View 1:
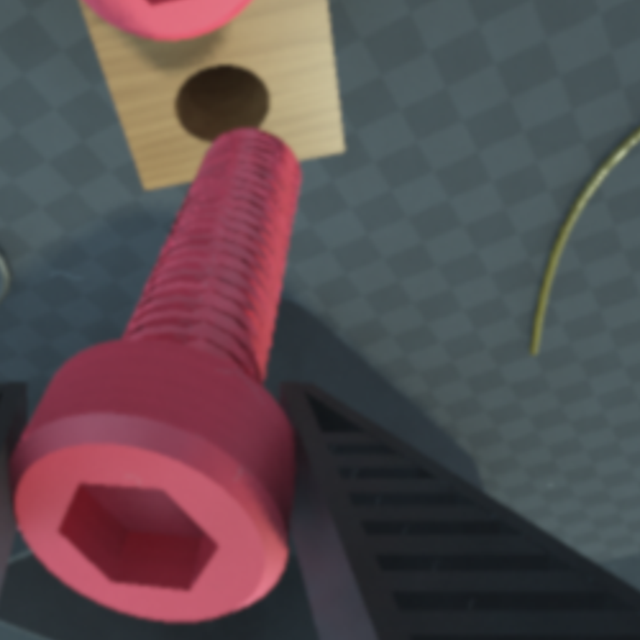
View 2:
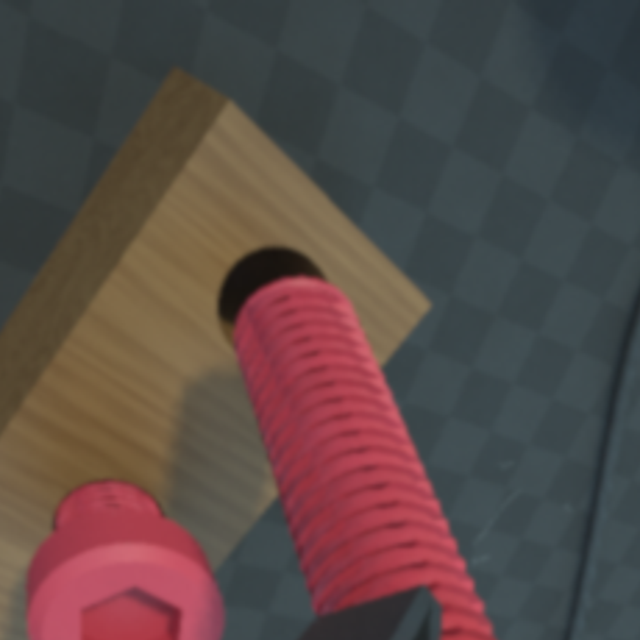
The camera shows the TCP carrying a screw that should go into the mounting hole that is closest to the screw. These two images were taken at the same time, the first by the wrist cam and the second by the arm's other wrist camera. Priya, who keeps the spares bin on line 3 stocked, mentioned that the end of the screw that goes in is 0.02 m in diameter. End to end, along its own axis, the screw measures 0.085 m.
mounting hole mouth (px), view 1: [222, 105]
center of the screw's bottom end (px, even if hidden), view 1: [251, 171]
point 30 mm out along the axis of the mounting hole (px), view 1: [232, 195]
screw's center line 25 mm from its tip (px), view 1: [230, 238]
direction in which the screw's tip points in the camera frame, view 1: [0.25, -0.49, 0.84]
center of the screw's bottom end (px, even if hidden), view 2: [295, 332]
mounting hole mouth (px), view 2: [276, 310]
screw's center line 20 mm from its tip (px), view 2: [327, 420]
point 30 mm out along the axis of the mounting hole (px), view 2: [323, 368]
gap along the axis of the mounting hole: 23.1 mm
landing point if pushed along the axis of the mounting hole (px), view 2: [261, 290]
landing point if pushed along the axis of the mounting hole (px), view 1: [241, 104]

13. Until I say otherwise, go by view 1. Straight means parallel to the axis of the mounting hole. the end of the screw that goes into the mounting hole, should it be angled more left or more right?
left

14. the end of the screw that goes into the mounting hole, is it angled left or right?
right

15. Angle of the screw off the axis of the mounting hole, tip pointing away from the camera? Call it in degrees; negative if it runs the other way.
14
